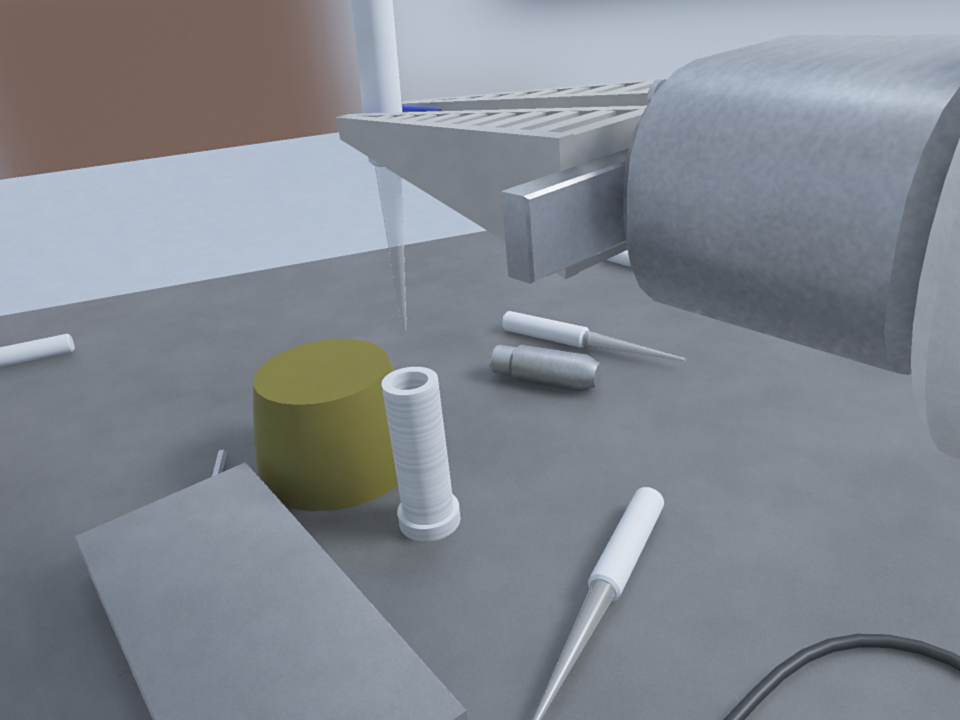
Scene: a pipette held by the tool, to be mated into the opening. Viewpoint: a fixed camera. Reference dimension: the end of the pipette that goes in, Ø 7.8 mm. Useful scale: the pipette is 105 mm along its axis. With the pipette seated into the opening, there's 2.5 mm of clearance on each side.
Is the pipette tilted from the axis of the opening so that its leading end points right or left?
Left
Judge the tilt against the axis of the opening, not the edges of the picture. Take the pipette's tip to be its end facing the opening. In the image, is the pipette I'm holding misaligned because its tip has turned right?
No
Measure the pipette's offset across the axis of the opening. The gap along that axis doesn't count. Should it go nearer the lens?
No
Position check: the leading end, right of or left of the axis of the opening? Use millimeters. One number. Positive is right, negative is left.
+1
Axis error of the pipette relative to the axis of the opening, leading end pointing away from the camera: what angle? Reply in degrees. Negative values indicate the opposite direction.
+1
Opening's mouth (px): (409, 380)
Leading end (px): (404, 329)
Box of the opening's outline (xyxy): [390, 371, 428, 390]
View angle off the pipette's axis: 64°
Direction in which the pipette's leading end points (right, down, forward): [0.04, 0.87, 0.49]
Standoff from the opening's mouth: 20 mm
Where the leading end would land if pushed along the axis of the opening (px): (411, 382)
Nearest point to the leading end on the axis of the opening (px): (402, 327)
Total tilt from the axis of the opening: 3°
